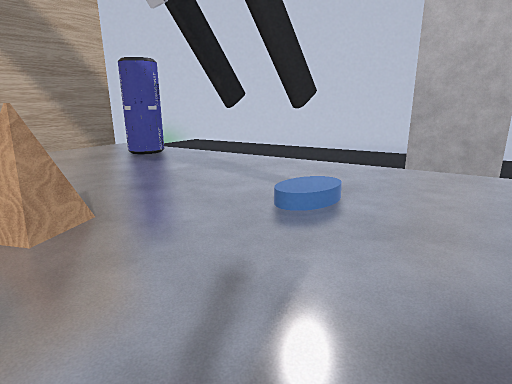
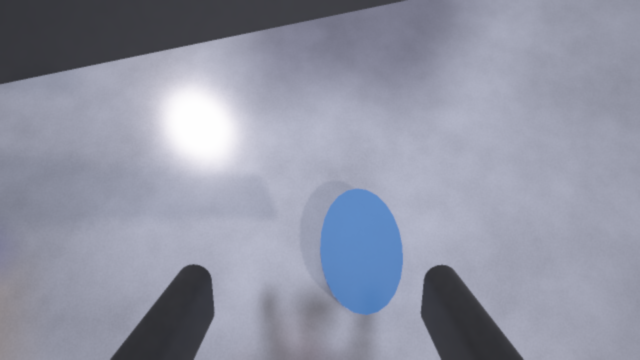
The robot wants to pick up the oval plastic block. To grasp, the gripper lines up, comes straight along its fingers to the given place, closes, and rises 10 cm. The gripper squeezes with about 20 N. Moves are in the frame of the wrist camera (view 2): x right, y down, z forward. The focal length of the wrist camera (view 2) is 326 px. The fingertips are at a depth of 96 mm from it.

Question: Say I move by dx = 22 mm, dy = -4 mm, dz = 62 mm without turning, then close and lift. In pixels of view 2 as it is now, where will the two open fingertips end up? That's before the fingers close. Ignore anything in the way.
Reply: (301, 240) and (426, 240)

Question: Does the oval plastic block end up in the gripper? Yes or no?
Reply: No

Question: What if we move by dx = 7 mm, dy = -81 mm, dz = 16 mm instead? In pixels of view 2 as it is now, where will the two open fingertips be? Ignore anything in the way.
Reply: (249, 42) and (426, 43)

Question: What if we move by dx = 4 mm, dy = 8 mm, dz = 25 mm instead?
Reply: (245, 292) and (409, 293)
